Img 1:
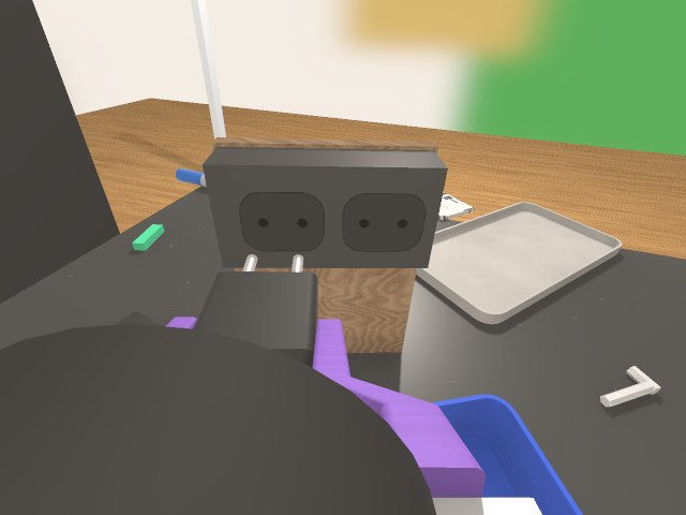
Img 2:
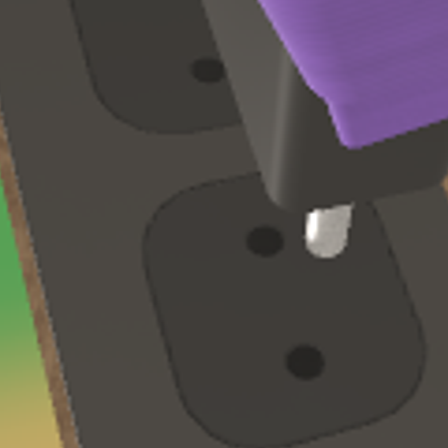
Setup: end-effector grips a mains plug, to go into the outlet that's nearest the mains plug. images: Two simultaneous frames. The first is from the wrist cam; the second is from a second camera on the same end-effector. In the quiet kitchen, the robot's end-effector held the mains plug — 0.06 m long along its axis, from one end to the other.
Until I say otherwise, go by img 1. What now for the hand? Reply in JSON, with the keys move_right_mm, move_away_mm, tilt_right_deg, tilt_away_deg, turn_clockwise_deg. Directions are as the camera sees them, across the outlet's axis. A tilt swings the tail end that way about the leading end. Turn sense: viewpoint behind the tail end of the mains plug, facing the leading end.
{"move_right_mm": -0.1, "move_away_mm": -0.1, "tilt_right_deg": 0, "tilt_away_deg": 0, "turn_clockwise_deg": 0}
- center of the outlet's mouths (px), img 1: [282, 223]
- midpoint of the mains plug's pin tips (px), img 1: [275, 258]
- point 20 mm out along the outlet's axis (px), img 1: [277, 245]
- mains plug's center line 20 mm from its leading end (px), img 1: [269, 288]
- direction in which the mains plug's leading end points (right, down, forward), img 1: [-0.04, -0.56, 0.83]
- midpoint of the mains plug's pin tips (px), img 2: [300, 173]
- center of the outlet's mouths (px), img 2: [285, 298]
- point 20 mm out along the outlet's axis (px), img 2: [294, 219]
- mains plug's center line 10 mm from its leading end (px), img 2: [306, 120]
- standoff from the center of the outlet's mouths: 29.6 mm
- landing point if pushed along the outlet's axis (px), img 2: [285, 297]
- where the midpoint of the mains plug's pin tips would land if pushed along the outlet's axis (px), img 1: [282, 223]
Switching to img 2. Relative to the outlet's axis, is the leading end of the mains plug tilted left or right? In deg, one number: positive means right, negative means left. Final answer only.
0
